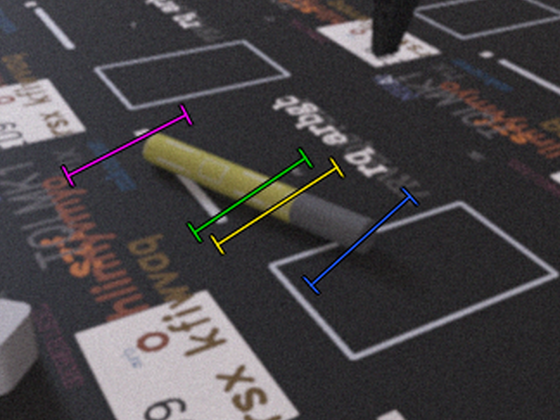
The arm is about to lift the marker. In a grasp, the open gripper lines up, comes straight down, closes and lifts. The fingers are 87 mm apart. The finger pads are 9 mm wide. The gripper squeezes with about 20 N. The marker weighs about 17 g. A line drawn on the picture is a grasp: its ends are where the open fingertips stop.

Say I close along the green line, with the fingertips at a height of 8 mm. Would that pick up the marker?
Yes.
